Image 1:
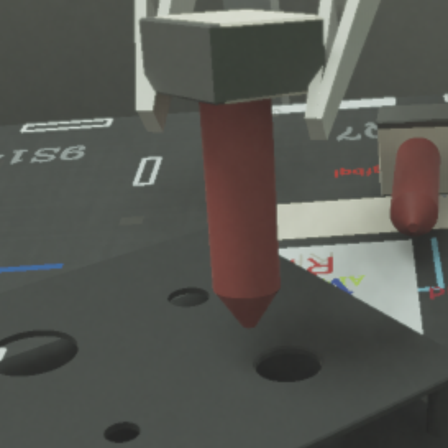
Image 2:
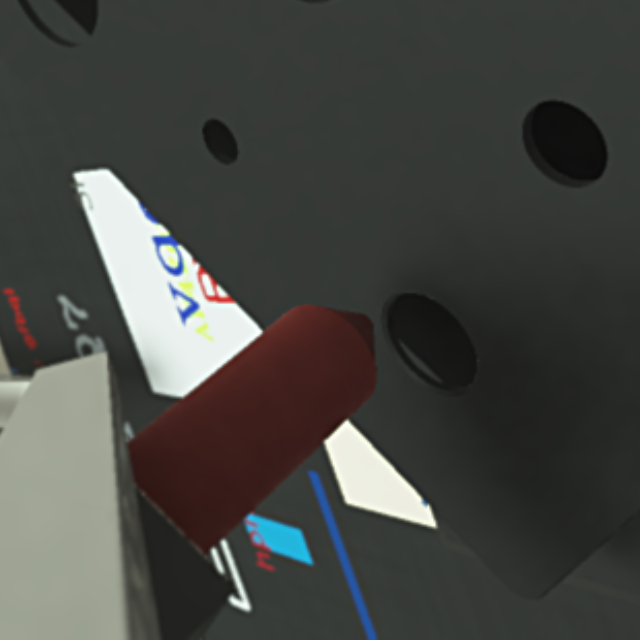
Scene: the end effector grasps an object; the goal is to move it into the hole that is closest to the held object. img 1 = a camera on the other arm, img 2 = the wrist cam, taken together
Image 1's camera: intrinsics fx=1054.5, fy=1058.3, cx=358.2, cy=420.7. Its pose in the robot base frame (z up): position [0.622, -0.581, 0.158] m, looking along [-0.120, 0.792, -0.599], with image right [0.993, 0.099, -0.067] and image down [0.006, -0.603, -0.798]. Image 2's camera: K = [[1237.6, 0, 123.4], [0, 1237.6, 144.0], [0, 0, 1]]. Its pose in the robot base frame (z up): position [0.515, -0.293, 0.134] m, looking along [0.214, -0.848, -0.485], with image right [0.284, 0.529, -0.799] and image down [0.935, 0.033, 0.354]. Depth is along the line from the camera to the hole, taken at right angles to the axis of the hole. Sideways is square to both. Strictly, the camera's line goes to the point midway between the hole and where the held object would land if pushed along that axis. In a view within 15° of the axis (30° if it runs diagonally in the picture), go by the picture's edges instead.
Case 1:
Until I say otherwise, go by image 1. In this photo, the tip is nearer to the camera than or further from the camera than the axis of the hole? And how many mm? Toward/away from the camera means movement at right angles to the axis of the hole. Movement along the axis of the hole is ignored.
further, 1 mm
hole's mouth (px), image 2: (428, 344)
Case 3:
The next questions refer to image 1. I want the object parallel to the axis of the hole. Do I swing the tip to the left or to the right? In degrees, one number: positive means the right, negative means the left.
0.5
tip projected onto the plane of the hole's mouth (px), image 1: (252, 362)
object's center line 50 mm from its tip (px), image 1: (233, 65)
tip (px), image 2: (363, 323)
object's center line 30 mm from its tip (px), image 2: (208, 460)
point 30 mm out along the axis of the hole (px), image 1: (281, 227)
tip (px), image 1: (249, 325)
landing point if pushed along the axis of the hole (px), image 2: (409, 289)
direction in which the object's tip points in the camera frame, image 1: [0.01, 0.91, 0.42]
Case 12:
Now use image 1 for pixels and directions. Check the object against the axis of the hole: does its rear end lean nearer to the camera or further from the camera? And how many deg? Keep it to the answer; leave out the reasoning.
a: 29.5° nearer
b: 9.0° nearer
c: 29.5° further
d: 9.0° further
d
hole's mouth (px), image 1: (288, 363)
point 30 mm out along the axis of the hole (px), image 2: (260, 475)
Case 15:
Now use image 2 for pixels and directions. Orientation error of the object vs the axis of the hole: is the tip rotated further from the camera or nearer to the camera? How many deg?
further, 8.2°
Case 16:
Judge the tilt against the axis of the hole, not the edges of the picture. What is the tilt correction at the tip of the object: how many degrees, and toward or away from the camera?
8.2° toward the camera
